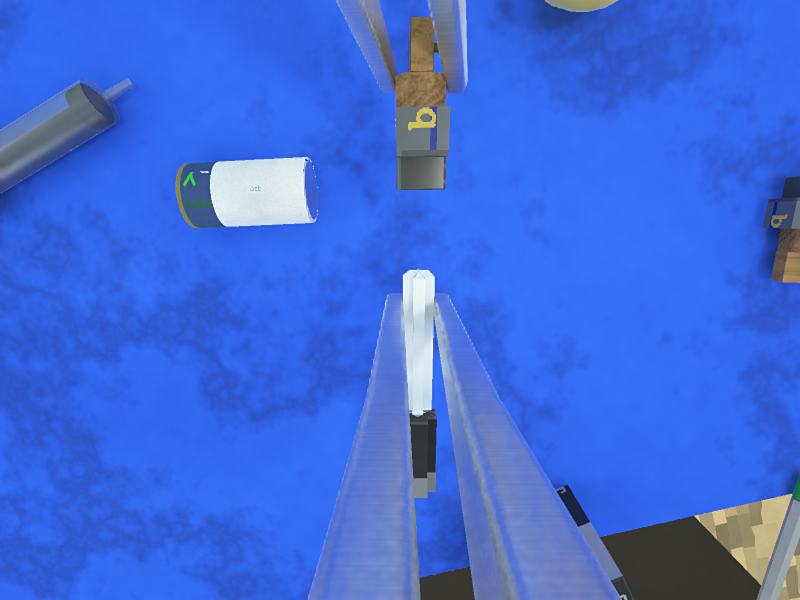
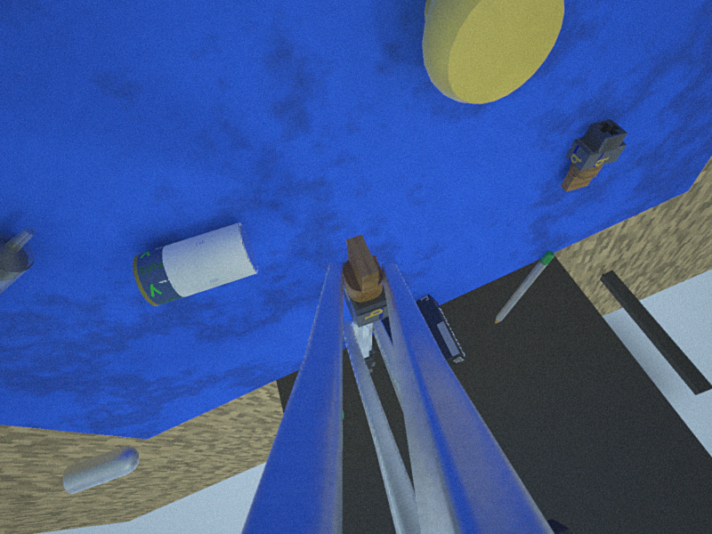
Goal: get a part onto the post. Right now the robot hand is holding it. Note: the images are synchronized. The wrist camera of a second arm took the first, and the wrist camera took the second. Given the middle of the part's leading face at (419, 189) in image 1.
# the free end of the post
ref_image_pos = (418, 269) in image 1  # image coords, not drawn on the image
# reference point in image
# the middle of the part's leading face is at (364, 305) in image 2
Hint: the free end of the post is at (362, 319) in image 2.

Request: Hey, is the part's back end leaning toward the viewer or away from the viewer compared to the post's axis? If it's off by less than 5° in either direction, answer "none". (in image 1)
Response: none

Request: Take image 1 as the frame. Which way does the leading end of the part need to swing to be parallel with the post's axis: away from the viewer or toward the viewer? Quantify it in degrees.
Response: 0°

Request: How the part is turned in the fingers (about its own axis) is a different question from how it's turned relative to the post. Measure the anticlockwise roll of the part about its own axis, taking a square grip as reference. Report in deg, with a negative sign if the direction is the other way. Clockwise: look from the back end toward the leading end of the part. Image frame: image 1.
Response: 20

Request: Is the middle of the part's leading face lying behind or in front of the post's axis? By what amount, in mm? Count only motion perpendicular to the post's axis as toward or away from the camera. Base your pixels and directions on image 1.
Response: in front, 4 mm

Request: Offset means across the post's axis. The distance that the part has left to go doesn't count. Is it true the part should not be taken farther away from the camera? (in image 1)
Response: No
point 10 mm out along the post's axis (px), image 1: (419, 238)
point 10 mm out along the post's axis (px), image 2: (361, 311)
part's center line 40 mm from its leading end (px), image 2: (362, 259)
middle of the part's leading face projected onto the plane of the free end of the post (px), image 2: (364, 326)
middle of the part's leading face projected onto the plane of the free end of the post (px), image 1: (418, 272)
